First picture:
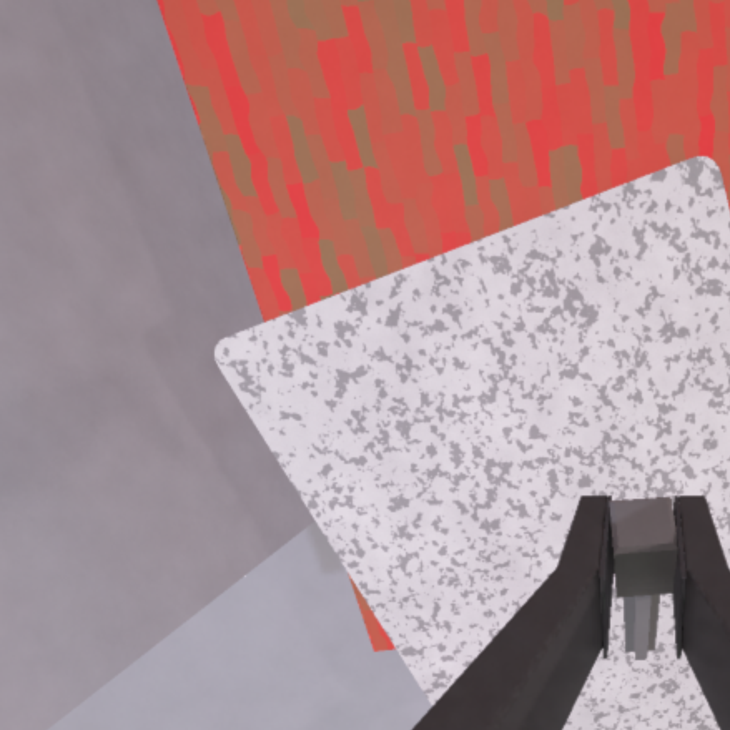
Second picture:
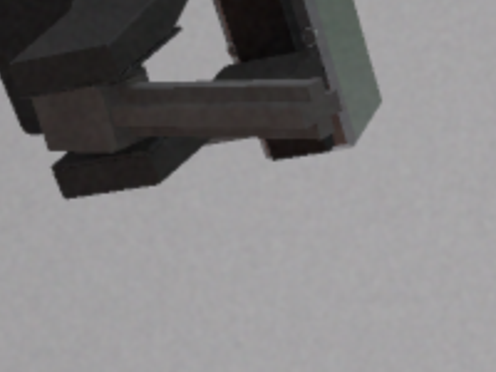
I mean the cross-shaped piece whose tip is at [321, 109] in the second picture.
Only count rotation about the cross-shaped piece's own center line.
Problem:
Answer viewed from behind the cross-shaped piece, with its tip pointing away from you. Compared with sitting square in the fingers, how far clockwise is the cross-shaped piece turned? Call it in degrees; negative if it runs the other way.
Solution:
-6
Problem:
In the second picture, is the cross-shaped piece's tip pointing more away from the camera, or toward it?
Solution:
toward
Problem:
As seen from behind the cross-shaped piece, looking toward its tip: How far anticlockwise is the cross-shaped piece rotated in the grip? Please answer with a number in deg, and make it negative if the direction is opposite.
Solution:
6
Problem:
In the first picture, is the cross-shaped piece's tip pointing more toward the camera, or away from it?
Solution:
away
